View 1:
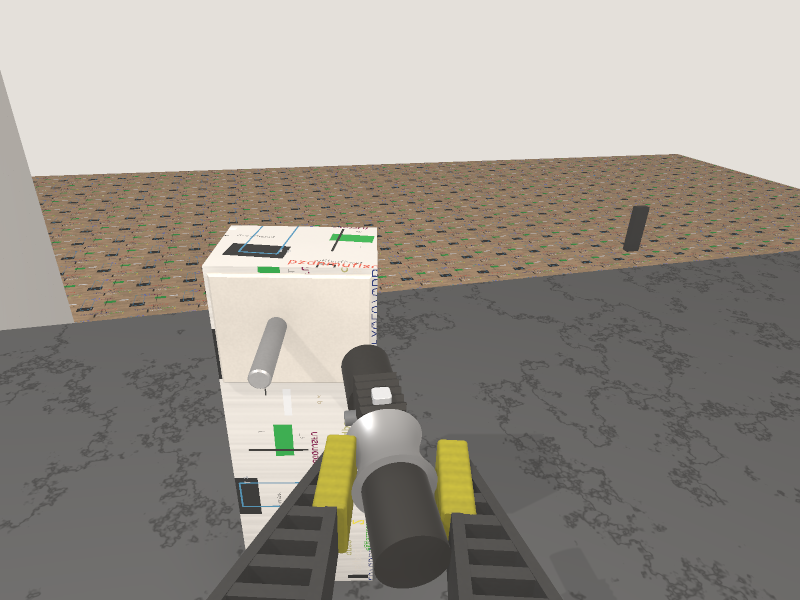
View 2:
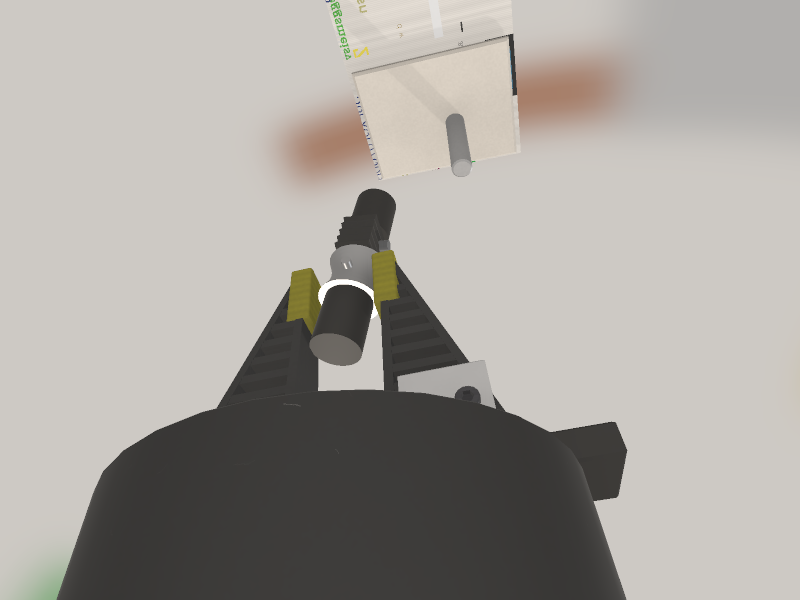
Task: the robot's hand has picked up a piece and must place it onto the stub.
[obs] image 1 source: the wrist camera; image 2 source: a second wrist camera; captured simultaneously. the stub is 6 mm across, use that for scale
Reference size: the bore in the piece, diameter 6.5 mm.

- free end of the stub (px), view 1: [259, 380]
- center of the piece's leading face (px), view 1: [365, 364]
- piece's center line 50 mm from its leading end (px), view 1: [406, 534]
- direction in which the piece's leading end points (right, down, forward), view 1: [-0.19, -0.47, 0.87]
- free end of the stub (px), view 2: [462, 169]
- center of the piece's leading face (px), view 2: [376, 204]
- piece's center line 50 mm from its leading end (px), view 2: [340, 332]
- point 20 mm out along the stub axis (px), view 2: [468, 211]
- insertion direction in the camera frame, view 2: [0.00, -0.73, 0.68]
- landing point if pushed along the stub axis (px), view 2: [376, 202]
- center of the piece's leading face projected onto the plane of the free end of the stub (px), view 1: [365, 362]

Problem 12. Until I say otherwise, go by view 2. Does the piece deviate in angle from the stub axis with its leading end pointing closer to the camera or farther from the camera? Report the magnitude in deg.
closer, 1 degree

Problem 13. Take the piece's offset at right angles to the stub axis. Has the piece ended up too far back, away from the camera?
Yes

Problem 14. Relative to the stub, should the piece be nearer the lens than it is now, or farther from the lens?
Nearer

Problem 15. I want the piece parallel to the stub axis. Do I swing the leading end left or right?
left

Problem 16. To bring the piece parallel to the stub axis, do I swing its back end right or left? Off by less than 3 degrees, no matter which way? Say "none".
right

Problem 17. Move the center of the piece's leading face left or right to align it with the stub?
right

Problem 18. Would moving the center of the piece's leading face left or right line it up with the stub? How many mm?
right, 26 mm

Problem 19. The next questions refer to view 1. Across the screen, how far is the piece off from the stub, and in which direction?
25 mm to the right

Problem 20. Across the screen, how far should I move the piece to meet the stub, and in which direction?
25 mm to the left
